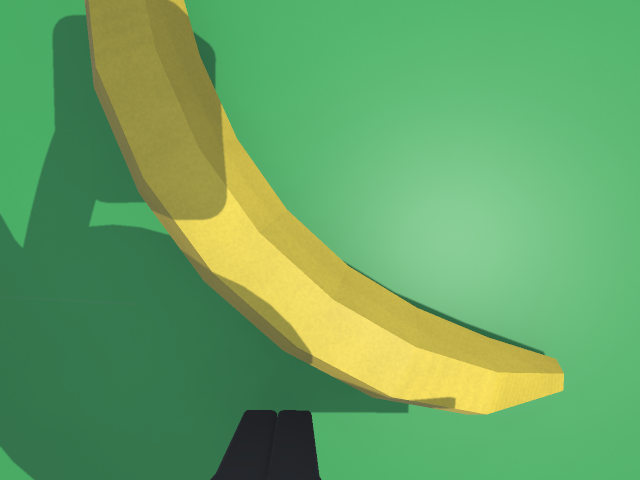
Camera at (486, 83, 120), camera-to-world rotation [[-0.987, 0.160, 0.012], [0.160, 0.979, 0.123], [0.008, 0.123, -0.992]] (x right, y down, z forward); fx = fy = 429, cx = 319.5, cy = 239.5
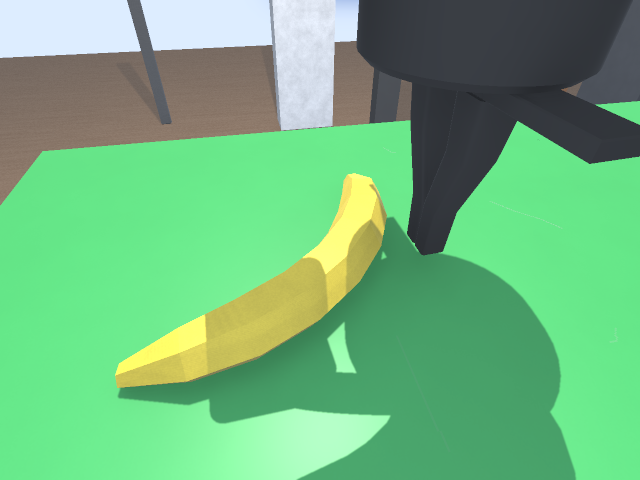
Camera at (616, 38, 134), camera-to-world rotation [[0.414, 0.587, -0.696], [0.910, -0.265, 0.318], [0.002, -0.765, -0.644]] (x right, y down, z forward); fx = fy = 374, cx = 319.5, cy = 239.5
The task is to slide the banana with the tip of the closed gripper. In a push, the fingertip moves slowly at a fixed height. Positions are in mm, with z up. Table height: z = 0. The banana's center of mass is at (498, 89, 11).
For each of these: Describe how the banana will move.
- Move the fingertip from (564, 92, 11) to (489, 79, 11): It slides, and turns clockwise by about 25° (seen from above).
